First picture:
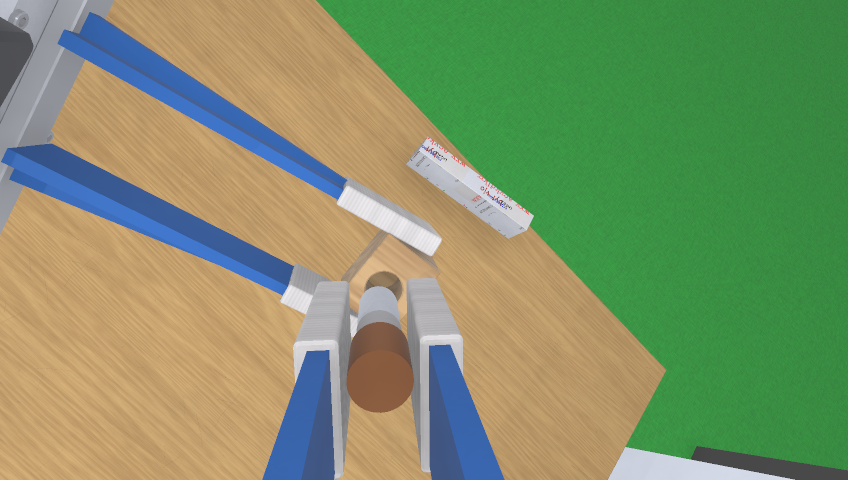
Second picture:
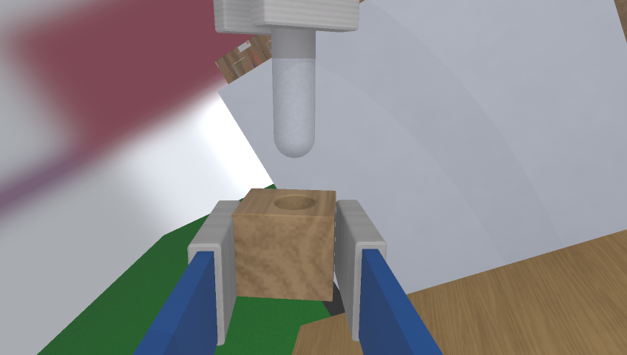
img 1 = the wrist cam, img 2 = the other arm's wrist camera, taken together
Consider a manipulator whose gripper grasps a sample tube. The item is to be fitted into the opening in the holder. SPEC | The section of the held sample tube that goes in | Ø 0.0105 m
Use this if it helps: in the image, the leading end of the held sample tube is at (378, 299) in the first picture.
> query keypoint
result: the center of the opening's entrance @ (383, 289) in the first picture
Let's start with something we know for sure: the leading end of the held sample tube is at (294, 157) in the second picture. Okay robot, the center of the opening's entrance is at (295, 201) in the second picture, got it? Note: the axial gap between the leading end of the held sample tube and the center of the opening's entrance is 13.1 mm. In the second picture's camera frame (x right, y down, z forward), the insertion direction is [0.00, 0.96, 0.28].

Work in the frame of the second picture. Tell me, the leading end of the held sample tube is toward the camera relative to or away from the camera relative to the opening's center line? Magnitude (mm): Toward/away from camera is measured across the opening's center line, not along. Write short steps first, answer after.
The second picture: leading end at (294, 157), opening at (295, 201)
The first picture: leading end at (378, 299), opening at (383, 289)
Let g be the gap along the axis, d the offset away from the second picture's camera, and s the offset to the right in the second picture
s ≈ 0.0 mm
In the second picture it looks 11.5 mm out along the axis: 0.94 g + 0.35 d = 11.5
In the first picture it looks -1.8 mm across the axis (right is positive): 0.82 d - 0.57 s = -1.8
Solving: g = 13.1 mm, d = -2.2 mm
Answer: Toward, 2.2 mm
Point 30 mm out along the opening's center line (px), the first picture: (386, 324)
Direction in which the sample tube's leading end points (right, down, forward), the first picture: [-0.09, -0.18, 0.98]
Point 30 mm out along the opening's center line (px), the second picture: (294, 89)
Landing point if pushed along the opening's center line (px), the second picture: (295, 204)
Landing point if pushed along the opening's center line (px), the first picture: (377, 286)

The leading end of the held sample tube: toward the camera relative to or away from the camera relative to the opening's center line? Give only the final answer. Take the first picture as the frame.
Toward

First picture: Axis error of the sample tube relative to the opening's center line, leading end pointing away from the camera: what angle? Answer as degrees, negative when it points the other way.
0
